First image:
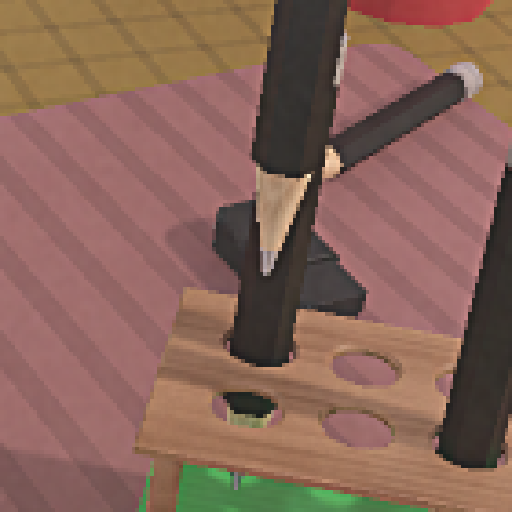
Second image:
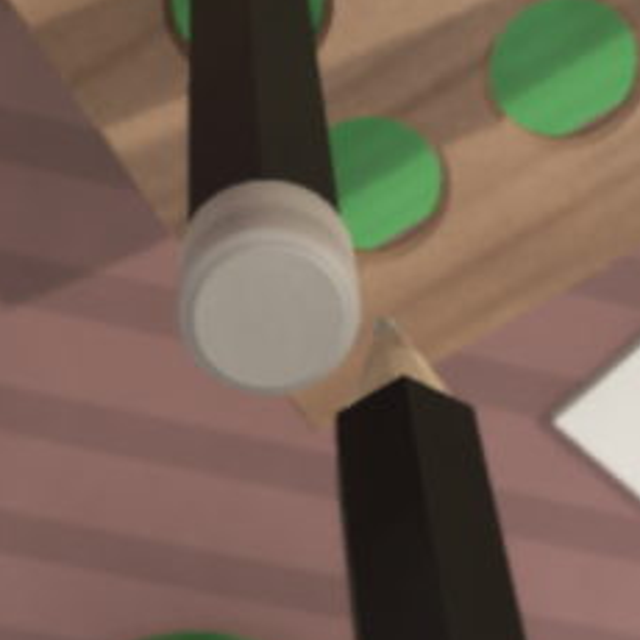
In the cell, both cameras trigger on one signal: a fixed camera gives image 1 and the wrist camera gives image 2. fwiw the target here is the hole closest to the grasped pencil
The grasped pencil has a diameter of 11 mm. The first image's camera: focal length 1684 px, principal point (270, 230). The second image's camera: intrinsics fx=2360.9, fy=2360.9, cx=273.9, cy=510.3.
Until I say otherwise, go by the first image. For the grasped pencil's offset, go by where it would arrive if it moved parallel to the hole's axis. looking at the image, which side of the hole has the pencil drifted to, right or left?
left
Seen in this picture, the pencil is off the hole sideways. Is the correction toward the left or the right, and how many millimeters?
Toward the right, 0.8 mm
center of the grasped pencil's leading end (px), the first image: (265, 272)
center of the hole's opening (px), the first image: (247, 403)
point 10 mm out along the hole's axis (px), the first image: (256, 355)
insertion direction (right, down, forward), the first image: [-0.15, 0.87, 0.47]
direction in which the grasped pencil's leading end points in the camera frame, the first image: [-0.15, 0.87, 0.47]
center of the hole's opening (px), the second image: (369, 188)
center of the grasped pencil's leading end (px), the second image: (384, 322)
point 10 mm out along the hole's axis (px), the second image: (377, 233)
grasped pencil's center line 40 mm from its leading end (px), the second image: (429, 593)
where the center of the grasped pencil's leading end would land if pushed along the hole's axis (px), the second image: (363, 195)
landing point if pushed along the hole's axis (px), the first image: (242, 403)
